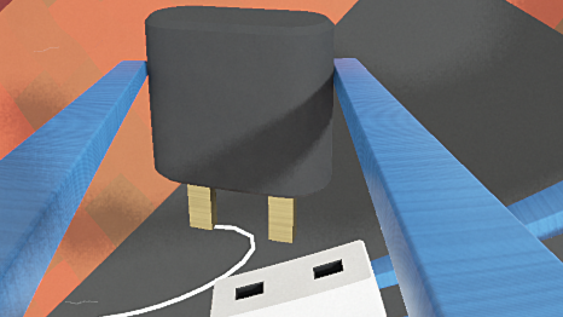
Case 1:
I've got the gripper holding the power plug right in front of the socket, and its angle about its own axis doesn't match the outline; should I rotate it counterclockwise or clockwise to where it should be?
Rotate it 17° counterclockwise.
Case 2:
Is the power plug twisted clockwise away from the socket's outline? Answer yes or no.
Yes
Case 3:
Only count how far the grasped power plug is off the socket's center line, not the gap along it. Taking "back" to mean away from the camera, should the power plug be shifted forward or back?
forward
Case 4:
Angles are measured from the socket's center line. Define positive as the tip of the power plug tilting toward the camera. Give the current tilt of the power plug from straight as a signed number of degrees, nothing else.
-5
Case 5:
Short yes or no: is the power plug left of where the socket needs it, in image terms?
Yes
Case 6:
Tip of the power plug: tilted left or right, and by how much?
Left by 17°
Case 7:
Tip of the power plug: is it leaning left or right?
Left.
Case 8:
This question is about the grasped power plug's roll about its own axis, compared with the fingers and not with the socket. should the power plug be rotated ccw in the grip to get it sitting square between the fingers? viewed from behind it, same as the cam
yes
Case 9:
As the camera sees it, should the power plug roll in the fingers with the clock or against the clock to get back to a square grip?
against the clock
